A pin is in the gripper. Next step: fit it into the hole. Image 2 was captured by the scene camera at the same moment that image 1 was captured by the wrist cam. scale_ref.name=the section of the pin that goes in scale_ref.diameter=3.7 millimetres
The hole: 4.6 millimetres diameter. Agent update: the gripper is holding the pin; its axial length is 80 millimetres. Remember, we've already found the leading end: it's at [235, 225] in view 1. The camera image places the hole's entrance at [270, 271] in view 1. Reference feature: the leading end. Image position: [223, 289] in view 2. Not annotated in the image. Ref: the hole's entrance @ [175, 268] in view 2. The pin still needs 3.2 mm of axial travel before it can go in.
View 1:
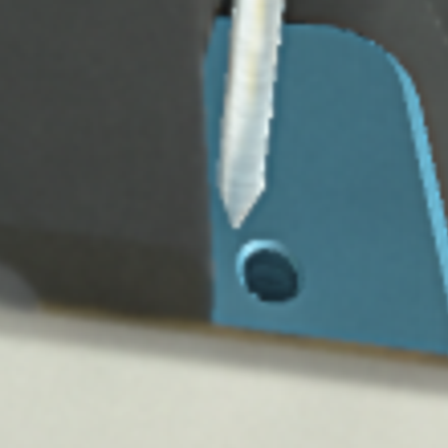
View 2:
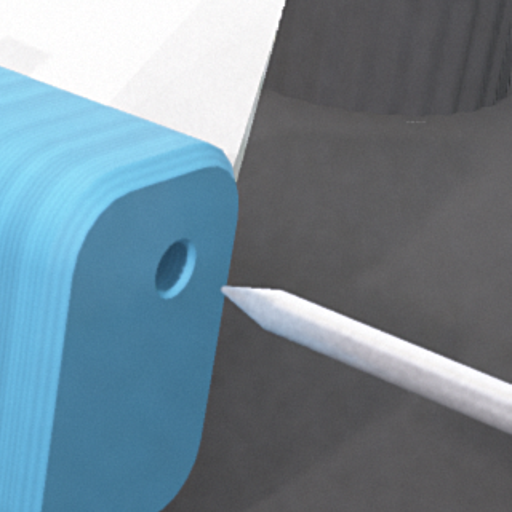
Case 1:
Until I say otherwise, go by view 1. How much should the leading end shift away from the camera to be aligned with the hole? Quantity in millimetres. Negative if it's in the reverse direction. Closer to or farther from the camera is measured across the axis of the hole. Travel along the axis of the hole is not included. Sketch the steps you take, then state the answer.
View 1: leading end at [235, 225], hole at [270, 271]
View 2: leading end at [223, 289], hole at [175, 268]
Let g be the gap along the axis, d the offset away from view 1's camera, and s the offset to the right in view 1
s ≈ -3.3 mm
In view 1 it looks 2.6 mm out along the axis: 0.57 g + 0.82 d + 0.02 s = 2.6
In view 2 it looks 4.5 mm out along the axis: 0.85 g + 0.14 d - 0.51 s = 4.5
Solving: g = 3.1 mm, d = 1.1 mm
Answer: -1.1
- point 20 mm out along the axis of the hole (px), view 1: [289, 110]
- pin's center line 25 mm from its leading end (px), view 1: [256, 18]
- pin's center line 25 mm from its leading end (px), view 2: [473, 393]
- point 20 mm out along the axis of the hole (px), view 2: [369, 349]
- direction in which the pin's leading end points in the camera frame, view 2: [-0.67, -0.36, 0.65]
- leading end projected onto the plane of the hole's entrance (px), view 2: [194, 276]
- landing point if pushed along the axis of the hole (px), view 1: [232, 249]
